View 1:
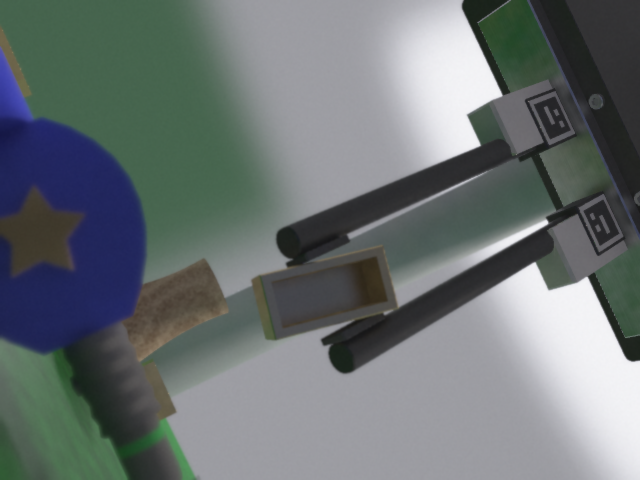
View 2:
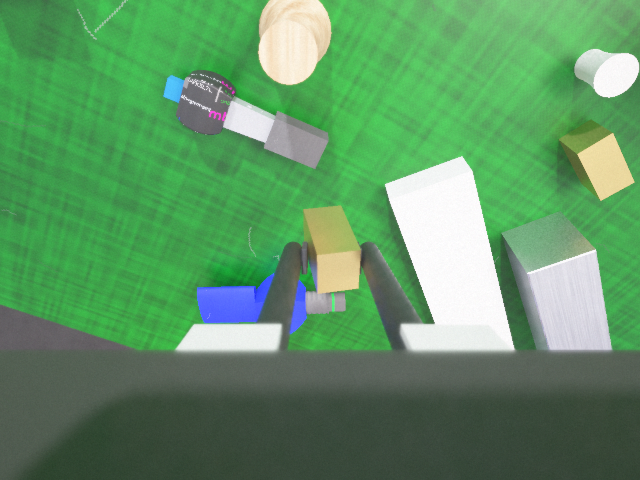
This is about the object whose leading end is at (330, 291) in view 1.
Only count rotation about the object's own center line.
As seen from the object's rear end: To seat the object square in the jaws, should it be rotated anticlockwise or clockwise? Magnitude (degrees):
11.0 degrees clockwise
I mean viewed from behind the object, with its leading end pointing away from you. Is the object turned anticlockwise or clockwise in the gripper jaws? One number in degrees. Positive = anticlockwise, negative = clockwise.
11.0
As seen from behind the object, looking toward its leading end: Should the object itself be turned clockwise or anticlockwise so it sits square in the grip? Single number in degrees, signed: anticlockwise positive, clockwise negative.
-11.0
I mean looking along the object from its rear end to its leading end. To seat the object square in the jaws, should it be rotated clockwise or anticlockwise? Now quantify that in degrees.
11.0 degrees clockwise
